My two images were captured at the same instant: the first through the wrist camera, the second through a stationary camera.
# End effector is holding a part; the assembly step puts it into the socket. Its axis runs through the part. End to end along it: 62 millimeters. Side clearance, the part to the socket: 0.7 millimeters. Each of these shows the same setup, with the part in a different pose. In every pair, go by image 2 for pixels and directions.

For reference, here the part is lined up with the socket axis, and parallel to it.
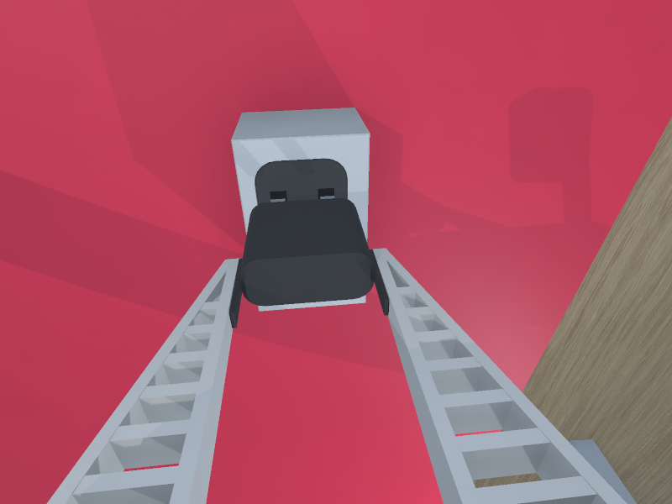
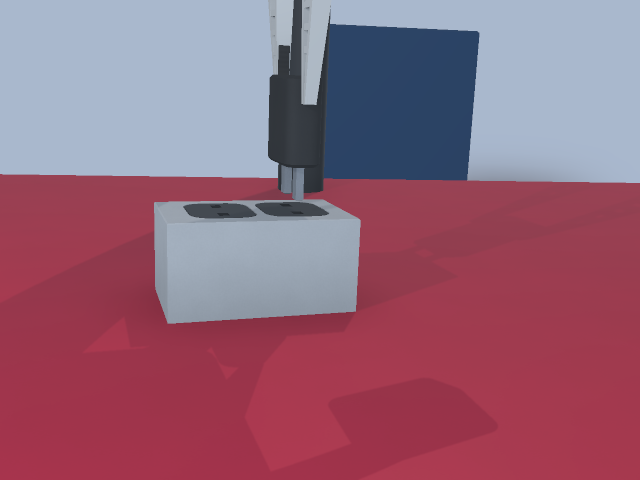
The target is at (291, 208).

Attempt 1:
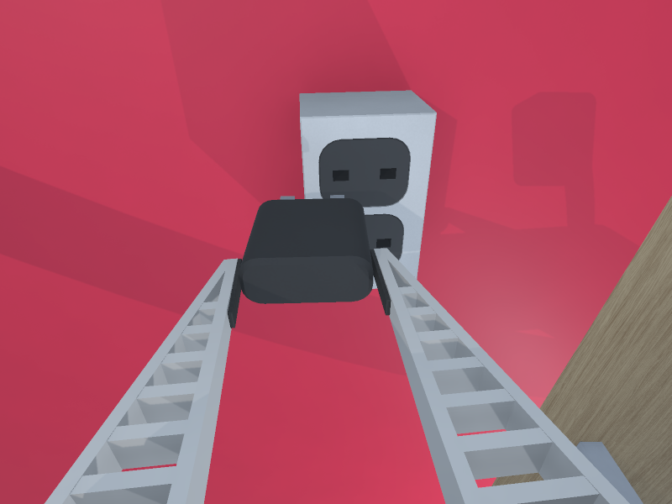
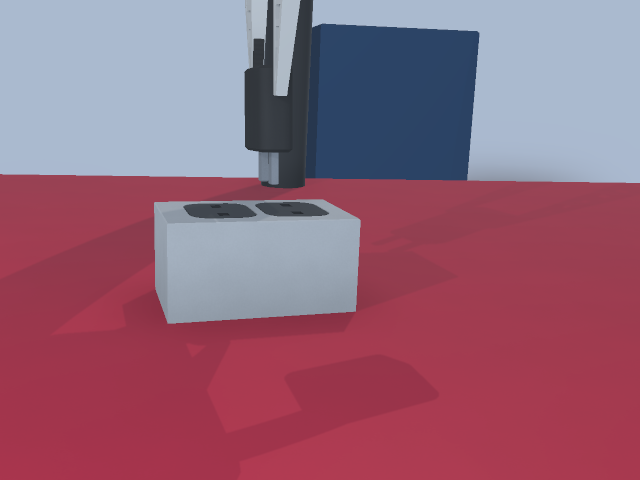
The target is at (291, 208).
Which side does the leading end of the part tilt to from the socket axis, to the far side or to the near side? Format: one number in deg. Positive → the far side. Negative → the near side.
-3
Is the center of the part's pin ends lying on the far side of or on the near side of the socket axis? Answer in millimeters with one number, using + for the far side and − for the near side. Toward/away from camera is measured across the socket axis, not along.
22.1

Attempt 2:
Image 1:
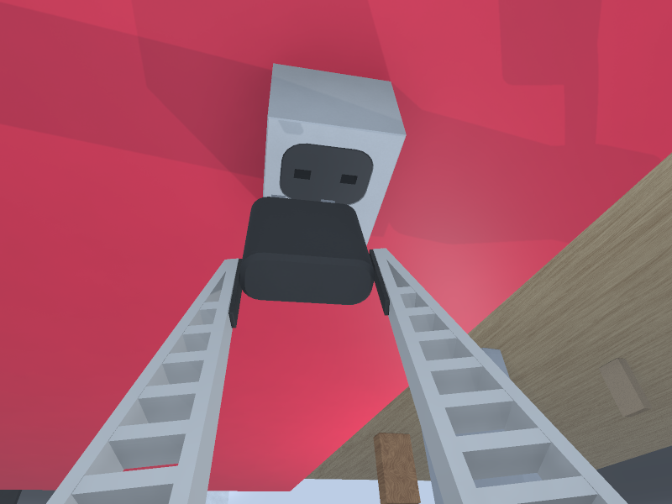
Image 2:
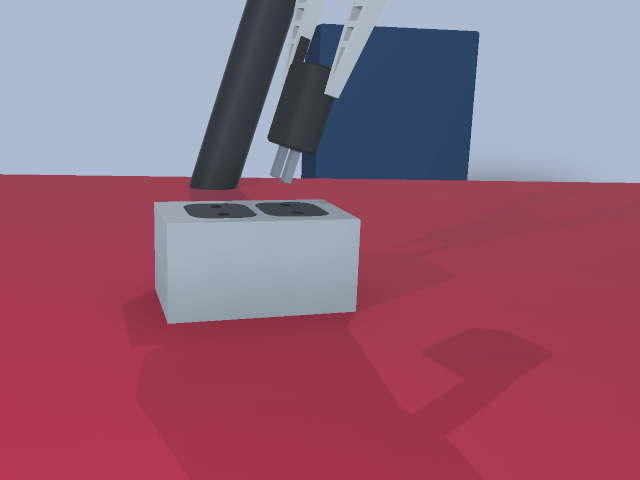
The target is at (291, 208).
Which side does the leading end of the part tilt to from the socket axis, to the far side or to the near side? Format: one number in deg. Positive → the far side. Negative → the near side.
-5
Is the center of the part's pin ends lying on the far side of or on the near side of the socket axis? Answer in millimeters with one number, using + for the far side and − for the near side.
8.8

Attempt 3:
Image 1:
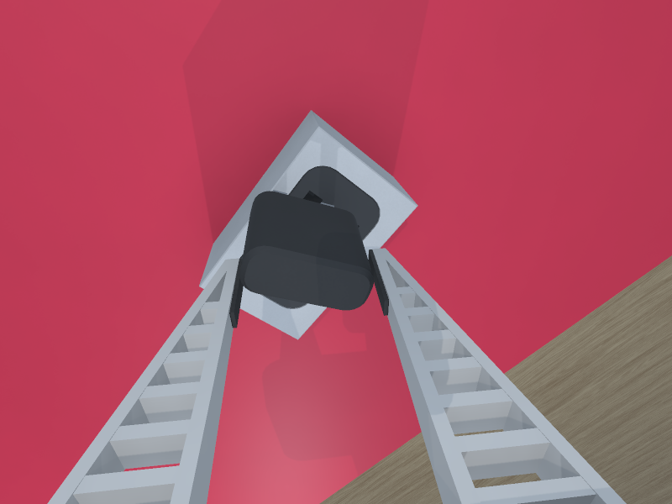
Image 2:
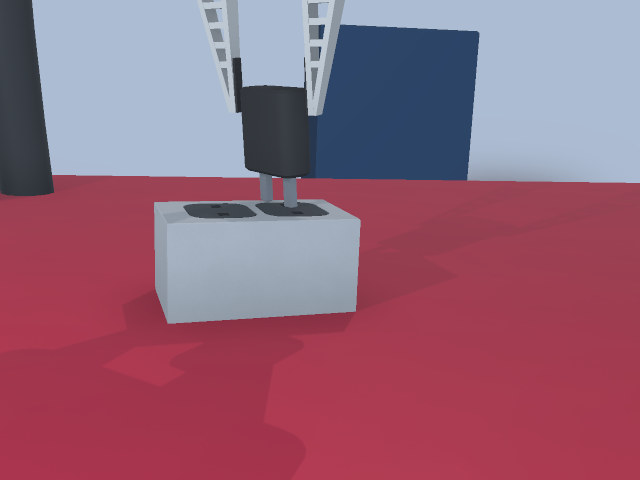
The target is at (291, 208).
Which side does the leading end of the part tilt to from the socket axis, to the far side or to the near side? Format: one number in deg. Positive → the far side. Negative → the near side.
4
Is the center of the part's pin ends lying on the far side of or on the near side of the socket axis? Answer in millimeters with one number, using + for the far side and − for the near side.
12.9

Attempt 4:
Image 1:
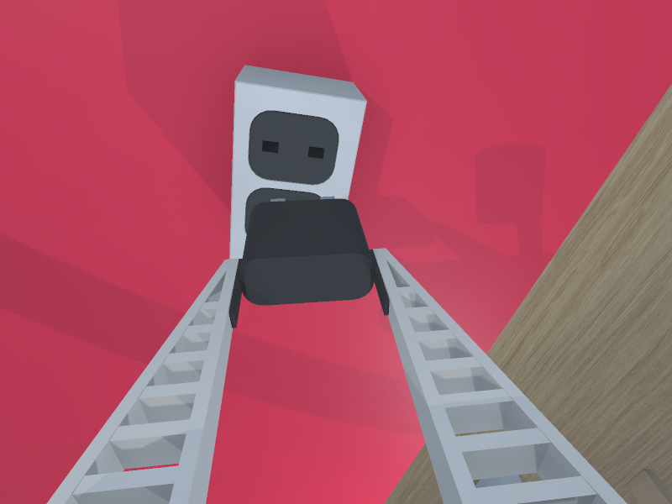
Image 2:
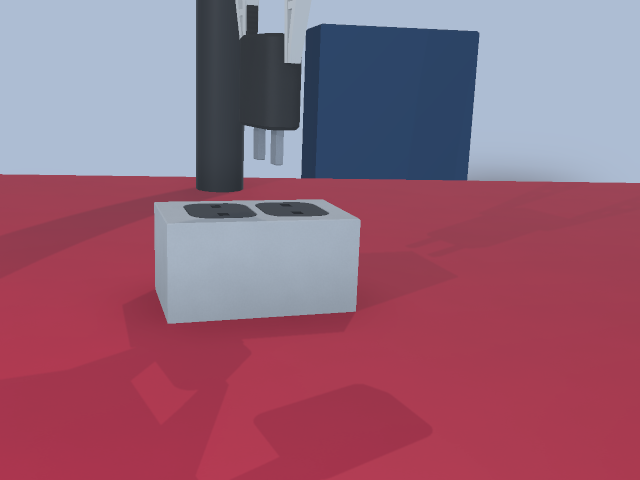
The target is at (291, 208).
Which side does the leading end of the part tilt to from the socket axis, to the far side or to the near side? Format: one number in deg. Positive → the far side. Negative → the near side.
0
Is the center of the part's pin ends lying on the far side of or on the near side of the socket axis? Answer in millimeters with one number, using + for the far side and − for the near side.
-9.2
